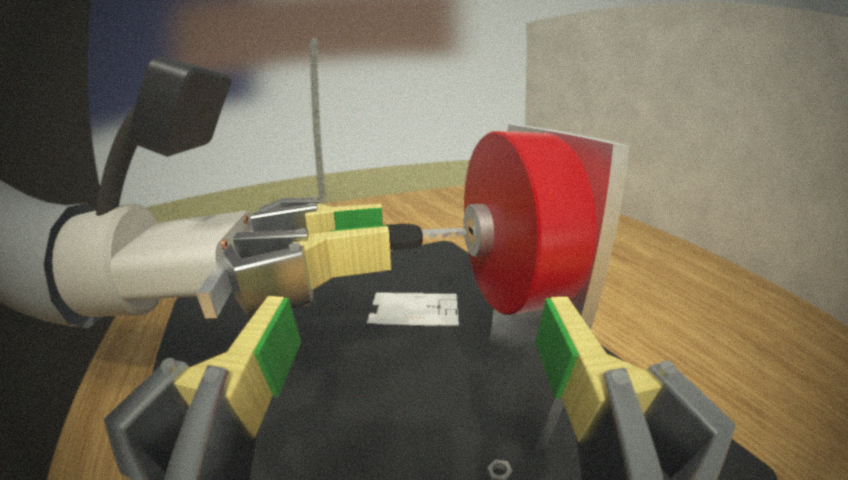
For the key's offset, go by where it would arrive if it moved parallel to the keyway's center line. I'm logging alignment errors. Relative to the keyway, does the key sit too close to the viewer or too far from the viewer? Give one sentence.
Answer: It sits too far from the viewer.
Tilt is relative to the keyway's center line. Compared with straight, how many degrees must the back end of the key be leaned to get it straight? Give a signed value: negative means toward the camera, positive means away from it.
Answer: -4.8°
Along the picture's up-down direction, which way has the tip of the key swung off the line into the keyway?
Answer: Downward
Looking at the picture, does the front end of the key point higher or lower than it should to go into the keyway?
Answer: lower
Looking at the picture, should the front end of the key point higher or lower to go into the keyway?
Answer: higher
